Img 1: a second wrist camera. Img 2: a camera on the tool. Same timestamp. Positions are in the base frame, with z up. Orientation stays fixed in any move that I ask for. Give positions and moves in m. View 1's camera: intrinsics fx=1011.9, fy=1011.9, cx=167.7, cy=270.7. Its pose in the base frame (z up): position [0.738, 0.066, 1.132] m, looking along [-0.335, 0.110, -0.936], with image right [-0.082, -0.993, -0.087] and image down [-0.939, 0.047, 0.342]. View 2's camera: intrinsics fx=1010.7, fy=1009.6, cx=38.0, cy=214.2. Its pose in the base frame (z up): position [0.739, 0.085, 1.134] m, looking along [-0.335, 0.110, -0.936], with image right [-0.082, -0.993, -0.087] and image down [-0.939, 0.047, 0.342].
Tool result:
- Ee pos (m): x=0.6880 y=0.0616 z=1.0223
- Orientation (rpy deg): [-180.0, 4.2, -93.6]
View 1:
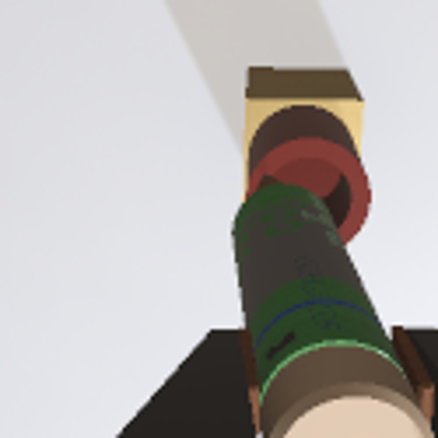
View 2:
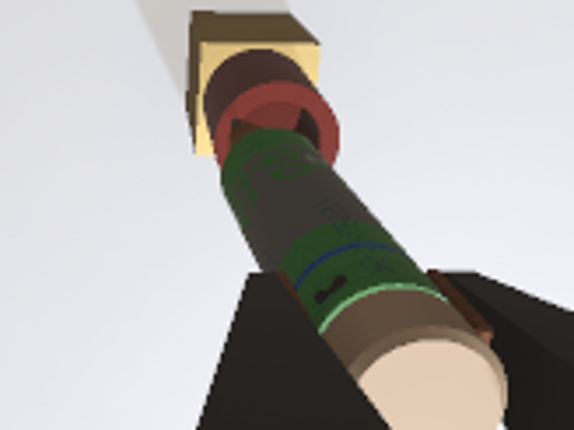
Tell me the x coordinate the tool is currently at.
0.6880 m
